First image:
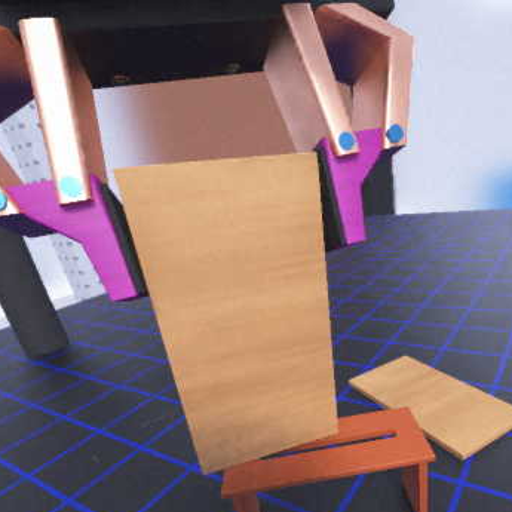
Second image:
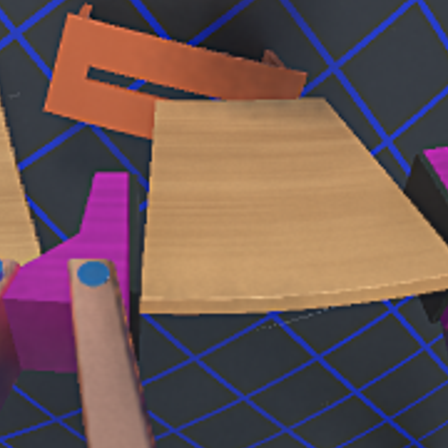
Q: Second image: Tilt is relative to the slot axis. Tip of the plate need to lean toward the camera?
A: Yes

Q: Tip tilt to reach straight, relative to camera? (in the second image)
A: 3° toward the camera.

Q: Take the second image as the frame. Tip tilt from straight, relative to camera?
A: 3° away from the camera.

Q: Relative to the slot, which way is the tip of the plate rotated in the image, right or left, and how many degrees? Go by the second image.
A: Right, 2 degrees

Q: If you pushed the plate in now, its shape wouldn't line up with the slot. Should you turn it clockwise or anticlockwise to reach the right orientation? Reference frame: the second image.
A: Turn it clockwise.

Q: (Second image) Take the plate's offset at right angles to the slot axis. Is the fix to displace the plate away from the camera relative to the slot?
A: No

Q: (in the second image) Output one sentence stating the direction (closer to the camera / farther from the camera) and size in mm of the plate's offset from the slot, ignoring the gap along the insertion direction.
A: The plate is 8.4 mm farther from the camera.

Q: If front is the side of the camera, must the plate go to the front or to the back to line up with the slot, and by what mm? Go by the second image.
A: To the front, 8.4 mm.

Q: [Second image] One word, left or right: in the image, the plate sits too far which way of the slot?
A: right

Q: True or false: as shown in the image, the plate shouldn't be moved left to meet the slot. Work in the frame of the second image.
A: False

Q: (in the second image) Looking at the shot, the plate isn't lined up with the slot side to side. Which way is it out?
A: Right
